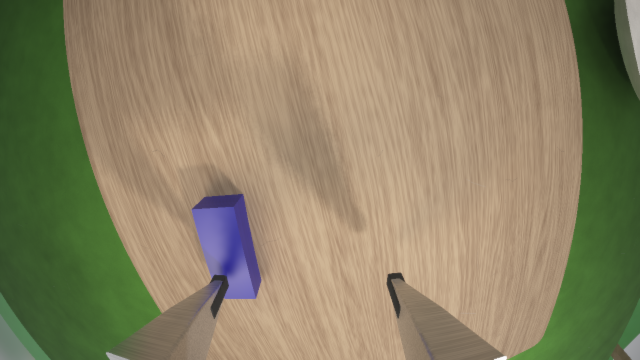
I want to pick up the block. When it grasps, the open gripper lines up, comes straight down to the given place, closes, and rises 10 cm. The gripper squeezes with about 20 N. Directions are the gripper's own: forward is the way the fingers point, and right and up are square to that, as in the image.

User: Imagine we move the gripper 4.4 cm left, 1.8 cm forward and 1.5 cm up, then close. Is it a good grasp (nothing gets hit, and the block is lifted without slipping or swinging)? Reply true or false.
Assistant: true

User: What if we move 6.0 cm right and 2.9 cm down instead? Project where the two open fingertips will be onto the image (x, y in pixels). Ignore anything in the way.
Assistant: (331, 318) and (466, 302)

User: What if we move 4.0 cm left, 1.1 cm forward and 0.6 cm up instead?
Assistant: (175, 258) and (316, 262)
